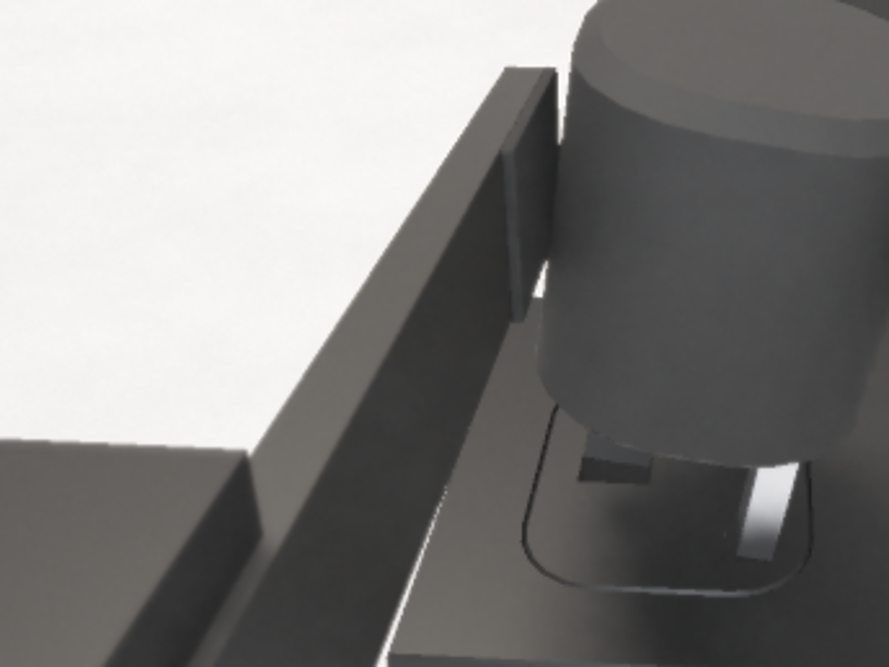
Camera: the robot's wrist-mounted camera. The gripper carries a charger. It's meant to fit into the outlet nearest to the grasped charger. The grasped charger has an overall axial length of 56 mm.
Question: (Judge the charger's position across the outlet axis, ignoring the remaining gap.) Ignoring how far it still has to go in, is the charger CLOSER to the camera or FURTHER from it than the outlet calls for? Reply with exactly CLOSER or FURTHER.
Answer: CLOSER
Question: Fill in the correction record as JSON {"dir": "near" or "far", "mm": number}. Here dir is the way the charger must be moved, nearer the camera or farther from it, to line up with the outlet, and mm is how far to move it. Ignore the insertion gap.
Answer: {"dir": "far", "mm": 4.7}
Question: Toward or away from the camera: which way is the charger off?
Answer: Toward the camera
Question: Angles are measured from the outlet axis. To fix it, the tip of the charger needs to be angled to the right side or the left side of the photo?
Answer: It needs to be angled to the right side.
